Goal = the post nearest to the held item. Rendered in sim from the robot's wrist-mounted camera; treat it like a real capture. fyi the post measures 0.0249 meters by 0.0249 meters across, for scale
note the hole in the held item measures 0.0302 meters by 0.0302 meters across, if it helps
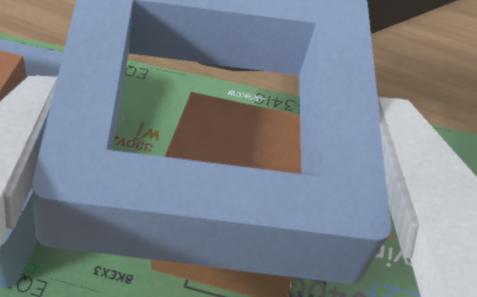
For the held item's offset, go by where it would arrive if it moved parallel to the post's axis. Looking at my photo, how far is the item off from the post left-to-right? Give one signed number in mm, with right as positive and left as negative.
-5.6 mm

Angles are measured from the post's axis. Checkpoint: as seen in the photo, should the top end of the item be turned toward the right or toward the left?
left

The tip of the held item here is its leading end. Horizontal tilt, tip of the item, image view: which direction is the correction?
Right

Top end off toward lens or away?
toward

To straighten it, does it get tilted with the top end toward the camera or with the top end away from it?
Top away

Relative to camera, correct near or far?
Far

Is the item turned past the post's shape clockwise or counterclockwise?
counterclockwise

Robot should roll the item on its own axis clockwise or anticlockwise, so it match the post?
clockwise
